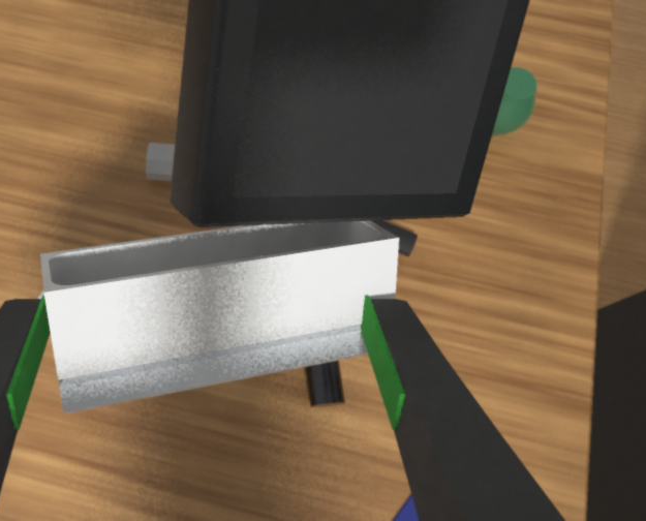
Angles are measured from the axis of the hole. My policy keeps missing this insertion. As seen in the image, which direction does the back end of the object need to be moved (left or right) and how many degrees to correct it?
Left, 9.4 degrees
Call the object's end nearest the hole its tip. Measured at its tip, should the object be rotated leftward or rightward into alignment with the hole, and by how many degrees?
Rightward, 9.4°
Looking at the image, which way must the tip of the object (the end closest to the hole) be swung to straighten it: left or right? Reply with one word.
right
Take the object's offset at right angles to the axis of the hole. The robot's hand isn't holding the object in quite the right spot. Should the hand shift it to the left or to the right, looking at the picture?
It should shift it to the left.
